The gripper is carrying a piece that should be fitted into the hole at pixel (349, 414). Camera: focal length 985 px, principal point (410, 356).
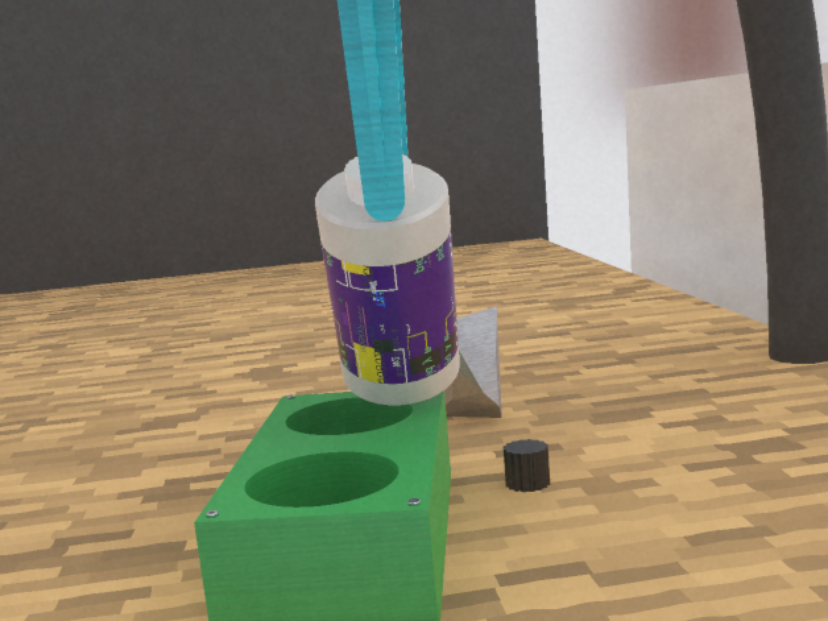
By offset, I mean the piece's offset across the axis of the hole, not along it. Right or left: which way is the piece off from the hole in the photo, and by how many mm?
Right, 28.3 mm

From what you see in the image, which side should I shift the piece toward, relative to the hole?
The left

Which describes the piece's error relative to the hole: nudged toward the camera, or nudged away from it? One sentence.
It's nudged away from the camera.

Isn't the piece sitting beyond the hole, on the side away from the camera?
Yes

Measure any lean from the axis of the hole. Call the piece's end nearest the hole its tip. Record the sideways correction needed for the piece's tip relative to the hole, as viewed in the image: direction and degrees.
Left, 2°

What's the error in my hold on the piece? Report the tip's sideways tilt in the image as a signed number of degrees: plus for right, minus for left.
2°

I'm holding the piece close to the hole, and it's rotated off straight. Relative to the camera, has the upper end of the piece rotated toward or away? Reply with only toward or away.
toward
